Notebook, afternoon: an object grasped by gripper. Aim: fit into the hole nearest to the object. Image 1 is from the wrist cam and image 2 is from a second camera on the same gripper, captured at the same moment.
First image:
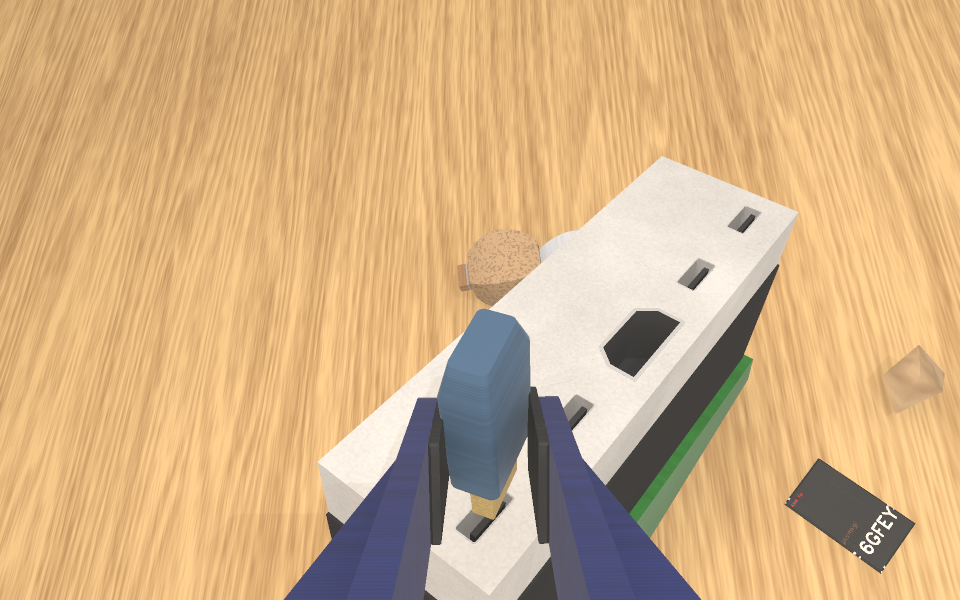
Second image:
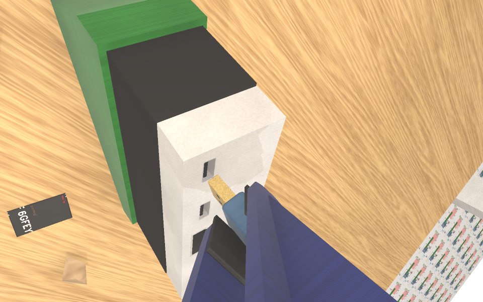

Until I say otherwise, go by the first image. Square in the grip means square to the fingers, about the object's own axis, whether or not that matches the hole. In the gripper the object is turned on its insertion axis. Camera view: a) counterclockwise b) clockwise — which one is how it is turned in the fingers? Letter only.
b
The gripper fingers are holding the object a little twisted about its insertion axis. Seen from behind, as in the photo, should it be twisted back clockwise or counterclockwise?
Counterclockwise
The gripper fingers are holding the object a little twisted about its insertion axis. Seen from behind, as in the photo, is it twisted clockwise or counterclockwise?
Clockwise
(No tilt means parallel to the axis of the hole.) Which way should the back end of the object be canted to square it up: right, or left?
It should be canted right.
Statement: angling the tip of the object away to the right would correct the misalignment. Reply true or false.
false
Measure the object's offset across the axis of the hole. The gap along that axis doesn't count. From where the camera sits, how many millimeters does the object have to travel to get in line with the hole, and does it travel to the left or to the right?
1.8 mm, to the left
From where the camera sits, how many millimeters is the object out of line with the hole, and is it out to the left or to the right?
1.8 mm, to the right
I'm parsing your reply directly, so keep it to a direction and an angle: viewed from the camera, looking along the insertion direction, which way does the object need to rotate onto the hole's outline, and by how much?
clockwise 15°
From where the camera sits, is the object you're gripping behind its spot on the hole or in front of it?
Behind
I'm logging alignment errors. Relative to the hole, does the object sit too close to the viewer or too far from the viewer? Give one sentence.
It sits too far from the viewer.
